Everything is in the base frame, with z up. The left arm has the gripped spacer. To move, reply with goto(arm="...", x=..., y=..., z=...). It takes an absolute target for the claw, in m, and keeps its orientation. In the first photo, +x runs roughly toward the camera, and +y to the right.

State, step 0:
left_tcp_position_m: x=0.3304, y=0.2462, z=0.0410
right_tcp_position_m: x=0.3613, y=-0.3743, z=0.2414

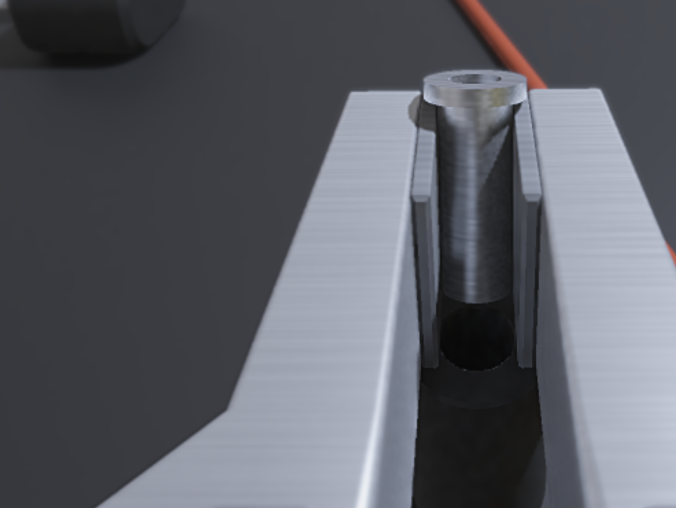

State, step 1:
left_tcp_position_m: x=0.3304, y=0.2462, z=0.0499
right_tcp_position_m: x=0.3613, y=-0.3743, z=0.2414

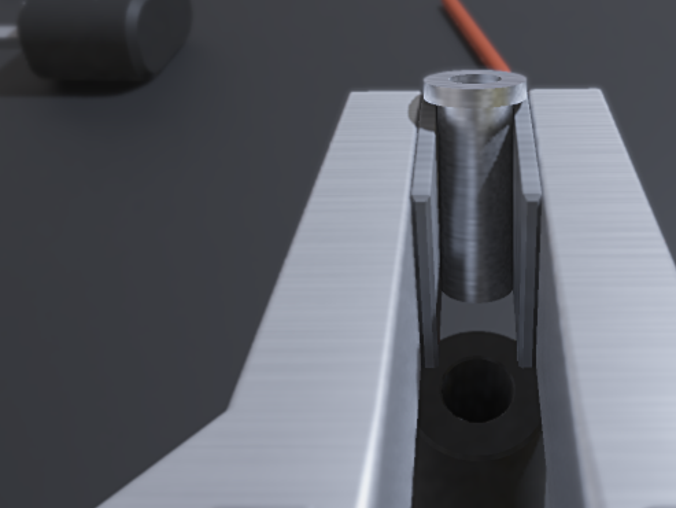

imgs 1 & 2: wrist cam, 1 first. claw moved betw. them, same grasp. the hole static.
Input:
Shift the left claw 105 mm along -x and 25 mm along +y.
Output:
goto(arm="left", x=0.2254, y=0.2712, z=0.0499)
